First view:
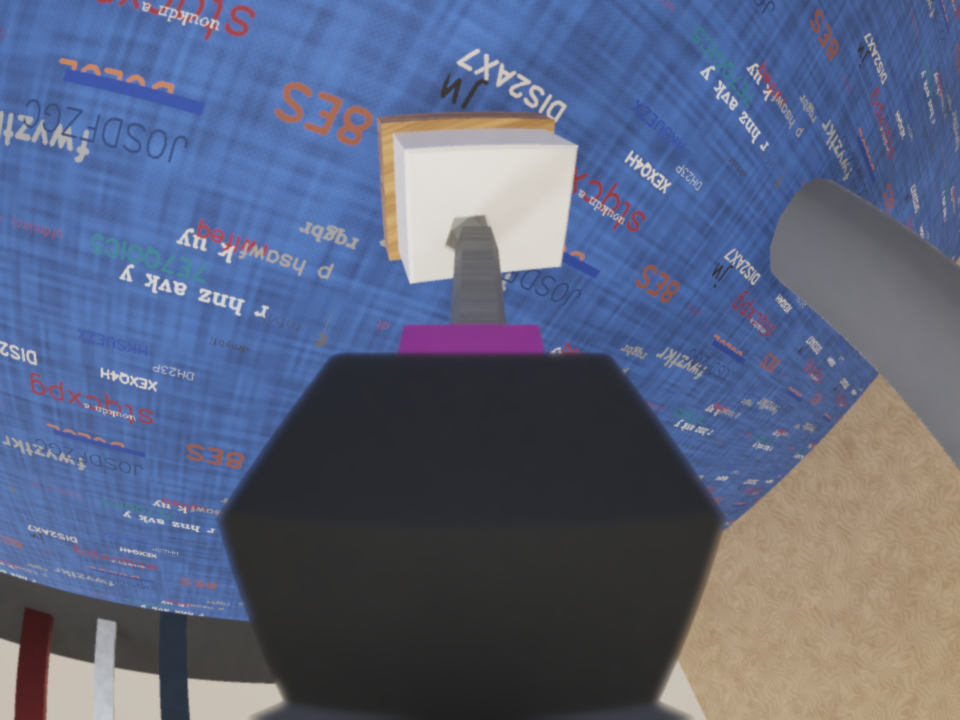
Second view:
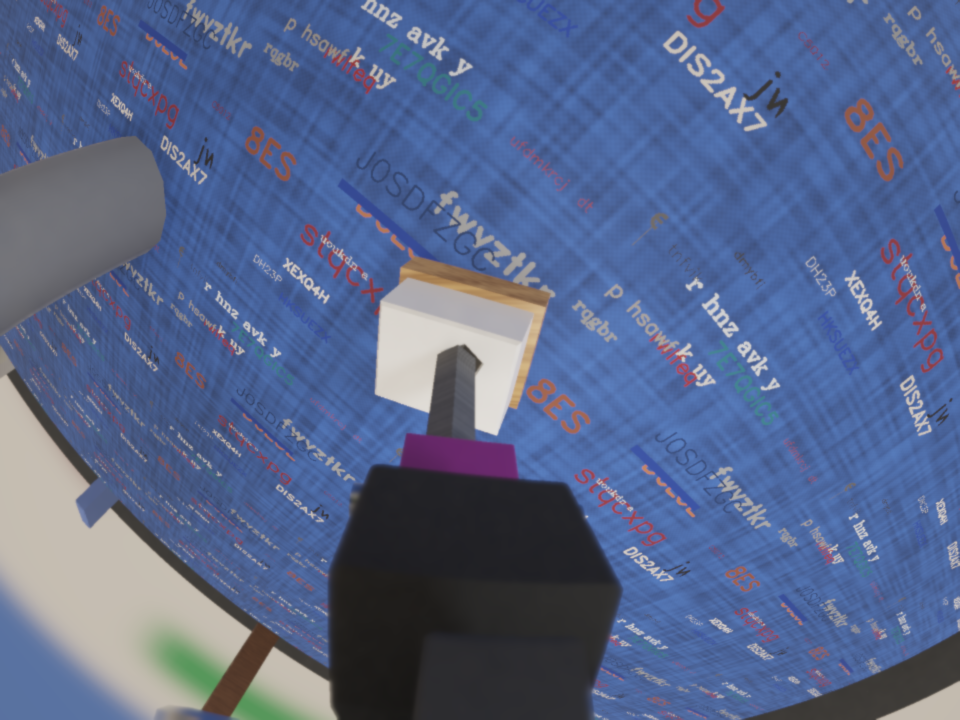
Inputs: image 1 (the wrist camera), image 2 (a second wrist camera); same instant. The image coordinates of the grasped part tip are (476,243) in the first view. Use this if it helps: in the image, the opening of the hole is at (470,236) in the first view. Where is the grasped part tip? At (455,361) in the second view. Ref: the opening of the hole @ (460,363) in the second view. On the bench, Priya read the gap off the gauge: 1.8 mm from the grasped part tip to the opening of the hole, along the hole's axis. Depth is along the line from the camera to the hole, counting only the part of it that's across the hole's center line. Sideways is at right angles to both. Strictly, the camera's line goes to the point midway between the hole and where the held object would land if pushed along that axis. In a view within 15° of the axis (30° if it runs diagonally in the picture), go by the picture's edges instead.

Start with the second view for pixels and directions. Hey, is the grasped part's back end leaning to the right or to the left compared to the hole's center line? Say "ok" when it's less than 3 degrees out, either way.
Right
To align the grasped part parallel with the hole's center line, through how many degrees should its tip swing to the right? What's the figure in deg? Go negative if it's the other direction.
14.5
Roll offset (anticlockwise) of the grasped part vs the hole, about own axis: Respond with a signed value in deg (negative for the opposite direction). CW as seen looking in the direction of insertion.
2.0
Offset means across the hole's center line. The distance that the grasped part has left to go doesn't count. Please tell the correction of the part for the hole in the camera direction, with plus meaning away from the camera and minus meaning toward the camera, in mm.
+0.7 mm
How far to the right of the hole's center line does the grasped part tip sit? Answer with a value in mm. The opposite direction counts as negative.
-1.5
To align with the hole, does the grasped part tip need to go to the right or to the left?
Right
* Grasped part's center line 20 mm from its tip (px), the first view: (477,286)
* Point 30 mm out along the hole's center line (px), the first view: (512,298)
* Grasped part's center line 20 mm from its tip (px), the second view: (452,402)
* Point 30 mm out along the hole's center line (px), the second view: (422,424)
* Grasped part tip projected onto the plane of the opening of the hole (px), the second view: (457,358)
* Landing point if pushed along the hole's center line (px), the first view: (474,240)
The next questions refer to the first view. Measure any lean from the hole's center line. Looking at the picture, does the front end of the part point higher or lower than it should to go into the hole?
higher
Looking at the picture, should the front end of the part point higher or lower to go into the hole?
lower
